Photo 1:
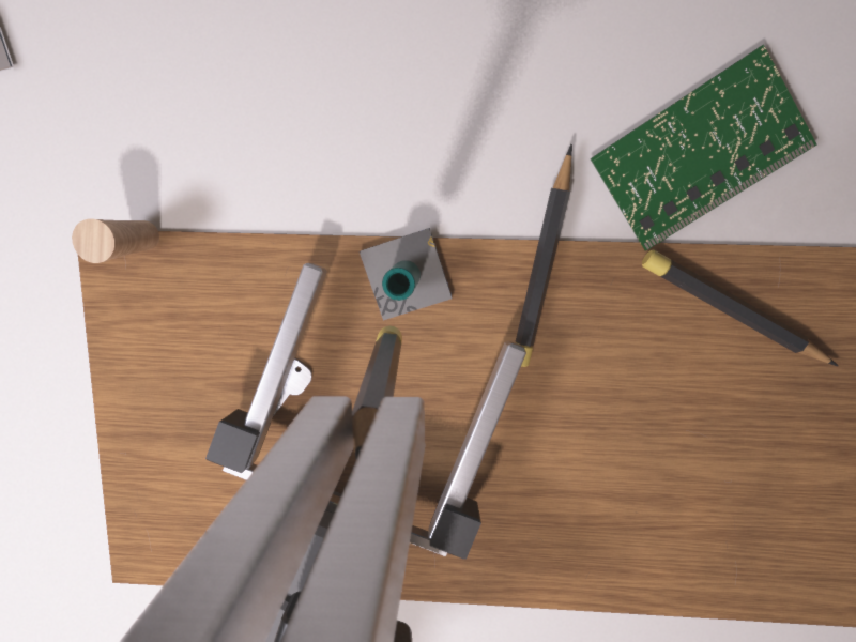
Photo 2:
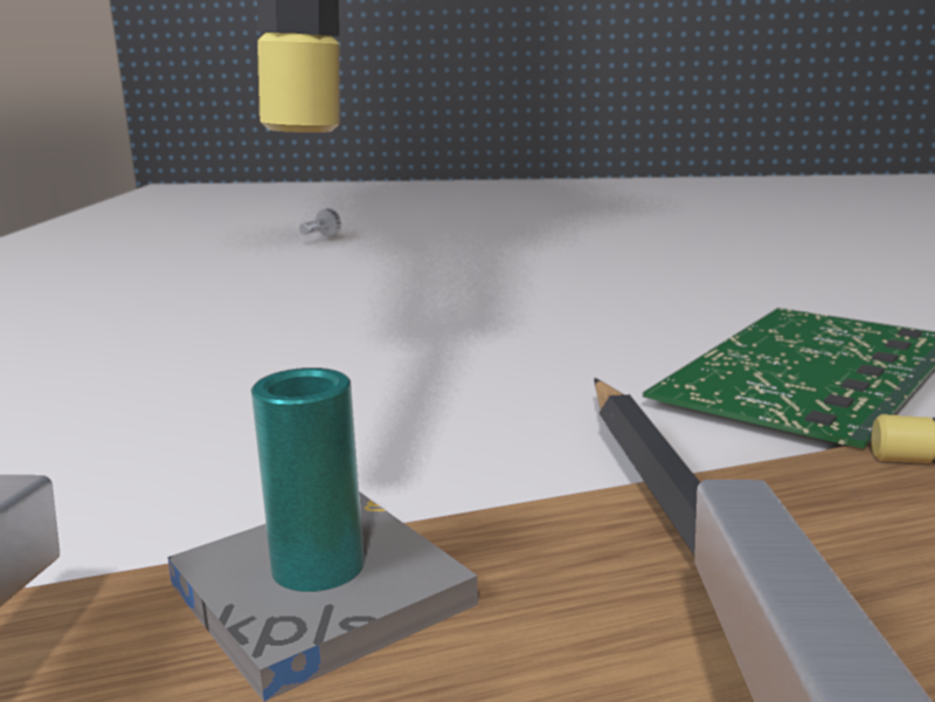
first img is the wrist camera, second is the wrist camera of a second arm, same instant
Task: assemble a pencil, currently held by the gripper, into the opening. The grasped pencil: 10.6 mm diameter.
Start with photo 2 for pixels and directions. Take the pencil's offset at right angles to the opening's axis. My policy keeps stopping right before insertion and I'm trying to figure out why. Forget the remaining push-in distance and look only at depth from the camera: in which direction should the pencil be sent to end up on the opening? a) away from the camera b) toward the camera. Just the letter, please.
a

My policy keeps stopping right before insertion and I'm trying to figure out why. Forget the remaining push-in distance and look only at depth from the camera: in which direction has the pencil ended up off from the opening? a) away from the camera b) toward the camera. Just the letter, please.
b

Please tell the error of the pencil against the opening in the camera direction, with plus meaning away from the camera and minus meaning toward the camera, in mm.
-17 mm

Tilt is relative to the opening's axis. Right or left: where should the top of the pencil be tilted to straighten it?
left

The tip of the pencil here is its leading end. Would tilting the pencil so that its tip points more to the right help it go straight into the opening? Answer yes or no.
yes

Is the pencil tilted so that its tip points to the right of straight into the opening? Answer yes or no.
no

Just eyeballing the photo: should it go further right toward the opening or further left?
It should go further left.

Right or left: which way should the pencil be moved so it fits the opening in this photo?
left
